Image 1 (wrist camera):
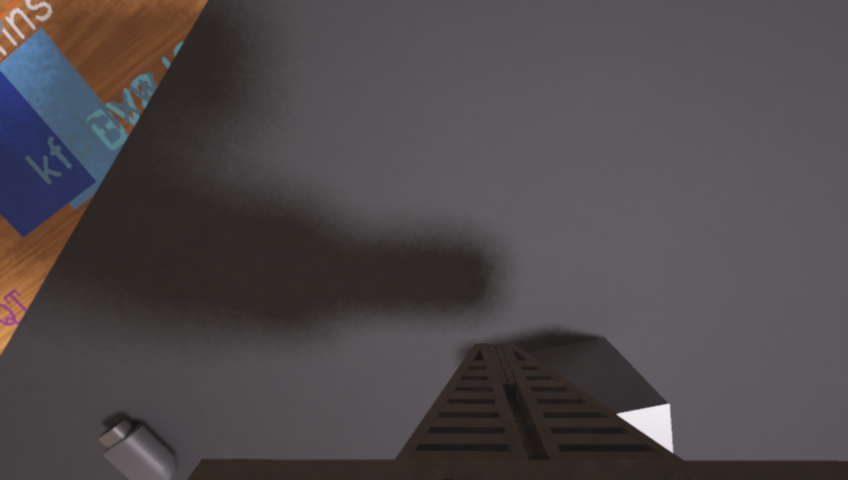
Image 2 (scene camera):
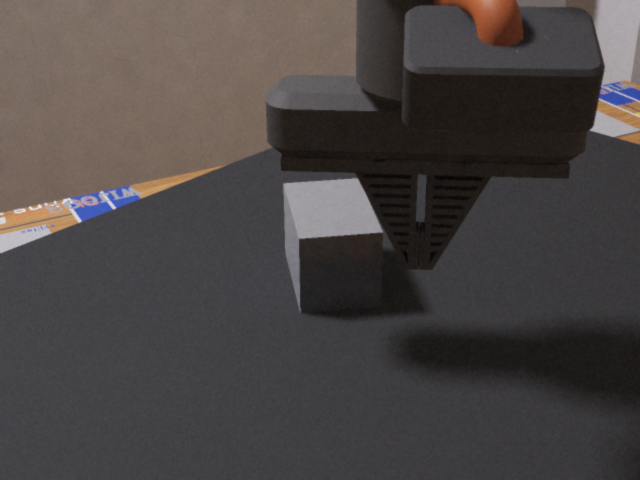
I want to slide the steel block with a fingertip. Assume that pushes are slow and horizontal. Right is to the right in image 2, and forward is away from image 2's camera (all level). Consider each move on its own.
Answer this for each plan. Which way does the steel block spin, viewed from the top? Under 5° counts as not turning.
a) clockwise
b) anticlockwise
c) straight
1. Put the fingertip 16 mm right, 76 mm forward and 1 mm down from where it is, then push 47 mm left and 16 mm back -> b
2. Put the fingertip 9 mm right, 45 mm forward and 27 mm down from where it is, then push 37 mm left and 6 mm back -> a
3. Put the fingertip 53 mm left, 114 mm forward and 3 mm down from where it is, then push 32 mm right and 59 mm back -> a
